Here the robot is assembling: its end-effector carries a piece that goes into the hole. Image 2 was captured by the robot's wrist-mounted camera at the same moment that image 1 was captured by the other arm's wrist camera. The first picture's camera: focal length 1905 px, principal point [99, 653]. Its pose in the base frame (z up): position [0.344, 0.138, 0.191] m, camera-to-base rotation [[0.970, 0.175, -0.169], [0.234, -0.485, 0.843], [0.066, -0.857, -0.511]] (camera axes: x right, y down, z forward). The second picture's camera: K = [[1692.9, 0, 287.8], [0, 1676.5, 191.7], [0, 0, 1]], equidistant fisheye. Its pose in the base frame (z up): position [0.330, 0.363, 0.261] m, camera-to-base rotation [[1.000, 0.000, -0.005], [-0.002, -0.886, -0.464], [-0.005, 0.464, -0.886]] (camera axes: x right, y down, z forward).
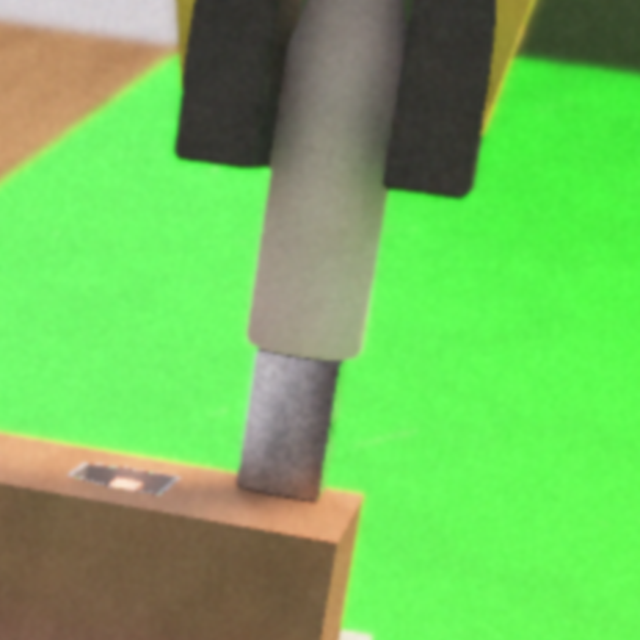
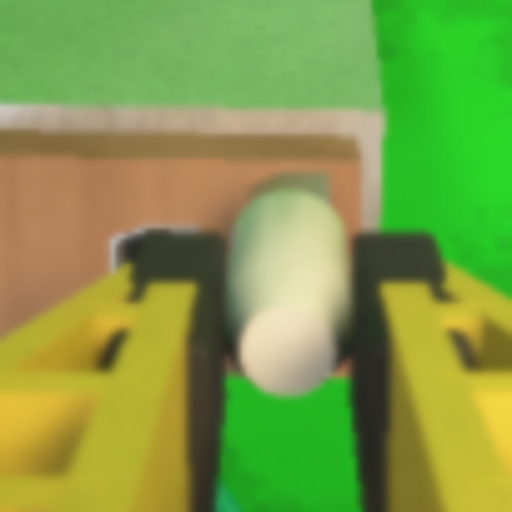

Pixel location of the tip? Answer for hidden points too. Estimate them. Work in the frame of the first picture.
[280, 488]
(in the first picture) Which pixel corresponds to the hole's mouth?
[123, 477]
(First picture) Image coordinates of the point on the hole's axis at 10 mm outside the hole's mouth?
[138, 359]
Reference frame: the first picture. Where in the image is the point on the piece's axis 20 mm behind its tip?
[317, 254]
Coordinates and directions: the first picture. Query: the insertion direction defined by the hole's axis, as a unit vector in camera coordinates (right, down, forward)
[-0.13, 0.95, 0.28]
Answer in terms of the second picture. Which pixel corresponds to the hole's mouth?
[154, 271]
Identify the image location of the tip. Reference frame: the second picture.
[288, 212]
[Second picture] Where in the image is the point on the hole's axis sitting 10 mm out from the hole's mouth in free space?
[146, 301]
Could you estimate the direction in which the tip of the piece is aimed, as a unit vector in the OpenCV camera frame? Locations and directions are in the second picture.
[0.00, -0.23, 0.97]
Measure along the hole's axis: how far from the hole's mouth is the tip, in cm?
0.02 cm
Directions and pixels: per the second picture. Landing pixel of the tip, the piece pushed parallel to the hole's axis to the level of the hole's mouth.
[288, 212]
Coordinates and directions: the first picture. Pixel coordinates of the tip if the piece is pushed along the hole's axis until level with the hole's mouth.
[280, 490]
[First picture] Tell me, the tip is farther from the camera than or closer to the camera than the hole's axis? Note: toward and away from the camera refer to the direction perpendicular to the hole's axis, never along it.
Farther
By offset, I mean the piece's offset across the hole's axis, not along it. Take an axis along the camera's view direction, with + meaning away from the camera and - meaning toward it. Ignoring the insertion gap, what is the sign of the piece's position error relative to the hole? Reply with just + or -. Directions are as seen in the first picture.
+
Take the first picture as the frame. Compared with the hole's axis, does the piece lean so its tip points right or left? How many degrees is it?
0°
